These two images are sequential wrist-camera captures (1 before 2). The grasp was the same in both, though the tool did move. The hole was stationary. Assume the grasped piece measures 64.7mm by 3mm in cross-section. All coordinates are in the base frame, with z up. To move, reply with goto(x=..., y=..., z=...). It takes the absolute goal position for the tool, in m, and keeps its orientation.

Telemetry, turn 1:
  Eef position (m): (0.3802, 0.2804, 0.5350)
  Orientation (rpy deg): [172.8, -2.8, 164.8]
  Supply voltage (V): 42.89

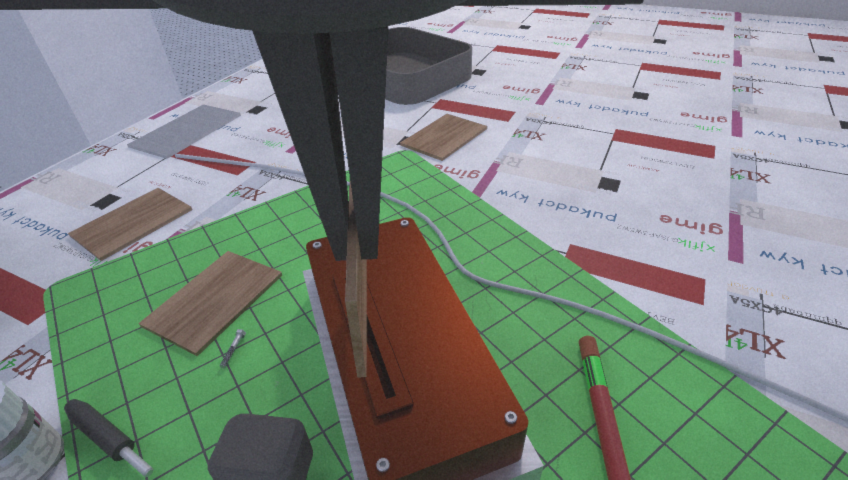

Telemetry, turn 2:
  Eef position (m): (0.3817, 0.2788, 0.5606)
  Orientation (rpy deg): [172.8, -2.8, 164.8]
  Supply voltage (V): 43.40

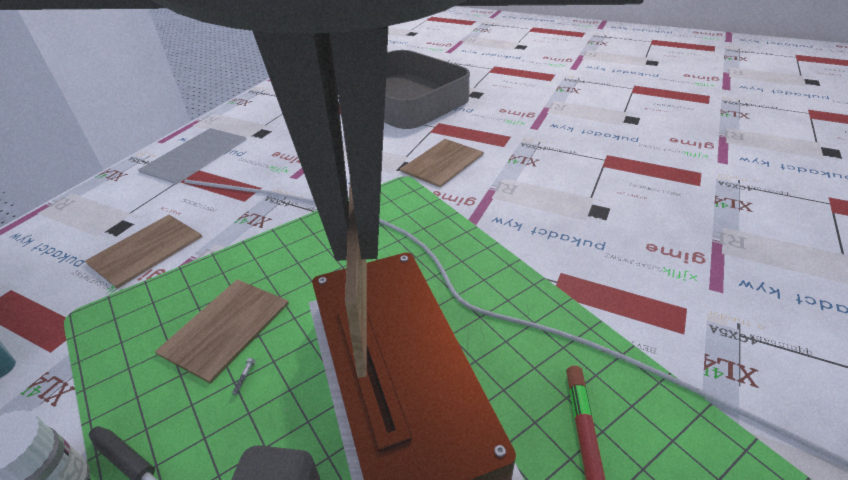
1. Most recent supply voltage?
43.40 V
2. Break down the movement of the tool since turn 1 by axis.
(0.0015, -0.0016, 0.0256)
